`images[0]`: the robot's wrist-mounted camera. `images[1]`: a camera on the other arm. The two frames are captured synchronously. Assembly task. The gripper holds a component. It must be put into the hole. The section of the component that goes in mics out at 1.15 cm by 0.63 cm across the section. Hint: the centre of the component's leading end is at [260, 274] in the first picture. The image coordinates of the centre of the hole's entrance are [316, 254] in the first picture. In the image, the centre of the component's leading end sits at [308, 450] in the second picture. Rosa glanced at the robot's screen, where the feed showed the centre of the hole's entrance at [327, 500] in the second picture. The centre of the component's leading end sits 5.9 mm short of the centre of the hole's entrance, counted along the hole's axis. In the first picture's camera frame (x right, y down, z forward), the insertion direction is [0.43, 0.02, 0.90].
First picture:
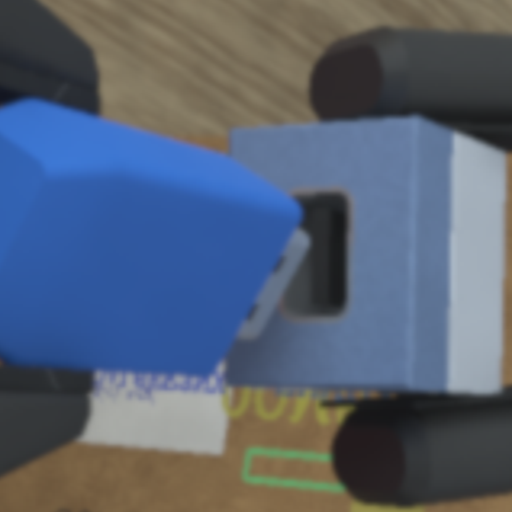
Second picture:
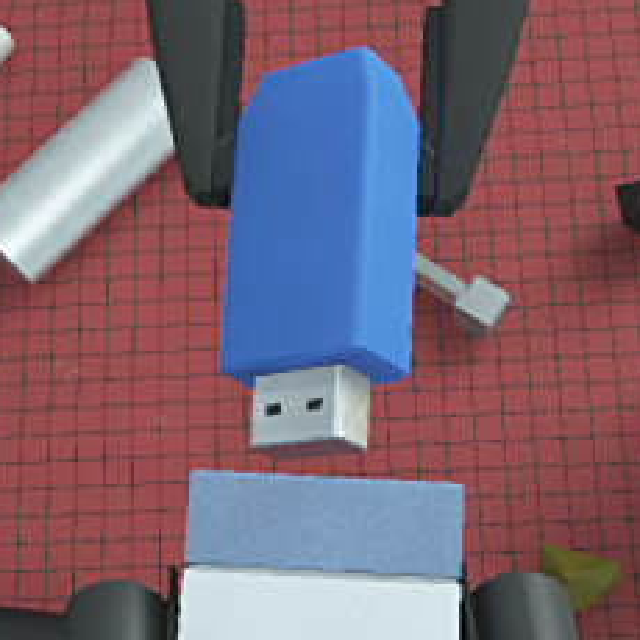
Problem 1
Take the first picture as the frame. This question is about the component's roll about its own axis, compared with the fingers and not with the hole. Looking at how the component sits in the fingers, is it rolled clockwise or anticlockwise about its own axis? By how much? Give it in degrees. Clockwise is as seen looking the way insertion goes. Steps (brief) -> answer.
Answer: Across its tip, its midline runs from [231, 326] to [289, 221]
Square in the fingers, that would run from [258, 335] to [261, 213]
So it's rolled about 32° clockwise
Answer: Clockwise, 32°
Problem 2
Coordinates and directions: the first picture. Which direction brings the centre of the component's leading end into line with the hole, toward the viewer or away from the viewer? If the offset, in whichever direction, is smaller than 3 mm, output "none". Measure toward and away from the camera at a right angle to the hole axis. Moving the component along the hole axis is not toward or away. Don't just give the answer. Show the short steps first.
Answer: The first picture: tip at [260, 274], hole at [316, 254]
The second picture: tip at [308, 450], hole at [327, 500]
Let g be the gap along the axis, d the offset away from the first picture's camera, and s the offset downward in the first picture
s ≈ 2.9 mm
In the first picture it looks 4.8 mm out along the axis: 0.47 g + 0.88 d - 0.02 s = 4.8
In the second picture it looks 5.1 mm out along the axis: 0.97 g - 0.22 d - 0.05 s = 5.1
Solving: g = 5.9 mm, d = 2.3 mm
Answer: none
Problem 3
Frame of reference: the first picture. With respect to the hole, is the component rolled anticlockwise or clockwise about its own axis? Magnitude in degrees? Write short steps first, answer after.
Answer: Across its tip, its midline runs from [231, 326] to [289, 221]
Matched to the hole, that would run from [258, 335] to [261, 213]
So it's rolled about 32° clockwise
Answer: Clockwise, 32°
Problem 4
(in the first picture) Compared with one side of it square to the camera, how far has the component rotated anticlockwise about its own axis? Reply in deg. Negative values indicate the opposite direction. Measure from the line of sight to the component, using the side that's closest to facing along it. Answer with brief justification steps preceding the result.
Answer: Across its tip, its midline runs from [231, 326] to [289, 221]
Square to the camera, that would run from [249, 334] to [270, 214]
So it's rolled about 22° clockwise
Answer: -22
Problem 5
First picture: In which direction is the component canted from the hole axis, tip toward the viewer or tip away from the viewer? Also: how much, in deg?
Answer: 0°
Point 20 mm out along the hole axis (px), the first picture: [208, 232]
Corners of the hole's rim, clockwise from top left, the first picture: [286, 194], [349, 191], [346, 317], [283, 317]
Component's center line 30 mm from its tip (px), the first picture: [71, 241]
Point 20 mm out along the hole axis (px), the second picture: [338, 313]
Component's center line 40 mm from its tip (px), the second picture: [329, 98]
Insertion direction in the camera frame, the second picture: [-0.06, 0.98, -0.20]
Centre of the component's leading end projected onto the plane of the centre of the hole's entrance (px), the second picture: [304, 505]
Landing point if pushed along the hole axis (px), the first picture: [289, 279]
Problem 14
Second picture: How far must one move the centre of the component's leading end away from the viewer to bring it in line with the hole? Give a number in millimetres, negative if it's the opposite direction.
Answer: -2.9
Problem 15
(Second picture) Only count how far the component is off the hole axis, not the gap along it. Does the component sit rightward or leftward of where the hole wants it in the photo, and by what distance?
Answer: Leftward, 2.3 mm
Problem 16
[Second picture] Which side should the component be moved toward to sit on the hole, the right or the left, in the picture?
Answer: right
